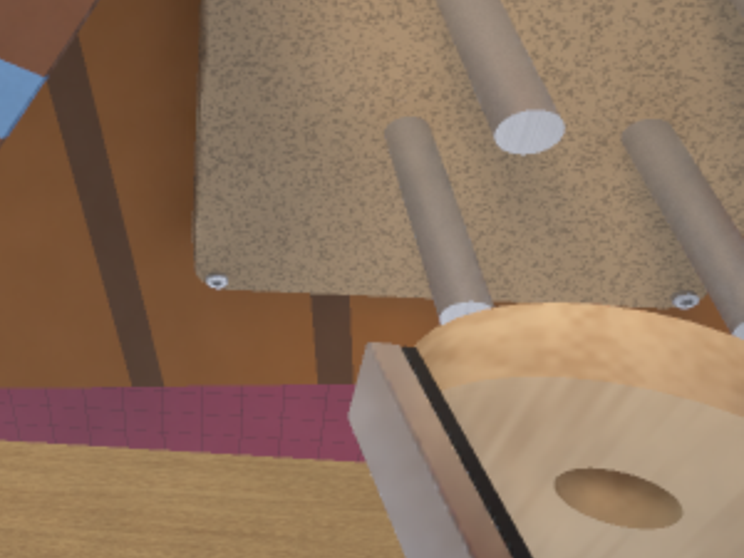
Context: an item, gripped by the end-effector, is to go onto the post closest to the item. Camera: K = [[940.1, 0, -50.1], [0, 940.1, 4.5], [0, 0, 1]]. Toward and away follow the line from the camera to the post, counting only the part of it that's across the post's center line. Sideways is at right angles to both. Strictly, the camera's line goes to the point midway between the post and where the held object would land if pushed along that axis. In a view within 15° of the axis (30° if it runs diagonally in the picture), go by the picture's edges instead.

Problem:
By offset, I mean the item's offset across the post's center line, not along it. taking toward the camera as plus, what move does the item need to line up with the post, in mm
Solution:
-10 mm
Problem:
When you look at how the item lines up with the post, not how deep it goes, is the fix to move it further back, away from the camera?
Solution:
Yes
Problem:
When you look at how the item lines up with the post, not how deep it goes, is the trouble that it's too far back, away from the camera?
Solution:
No
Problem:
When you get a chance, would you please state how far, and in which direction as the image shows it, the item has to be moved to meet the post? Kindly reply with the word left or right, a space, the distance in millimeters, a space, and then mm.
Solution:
right 5 mm
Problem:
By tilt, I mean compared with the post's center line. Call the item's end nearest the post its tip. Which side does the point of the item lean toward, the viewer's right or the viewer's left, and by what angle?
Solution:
The viewer's right, 16°
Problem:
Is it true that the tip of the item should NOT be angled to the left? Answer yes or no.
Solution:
no
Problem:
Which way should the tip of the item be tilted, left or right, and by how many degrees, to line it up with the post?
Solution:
Left, 16 degrees
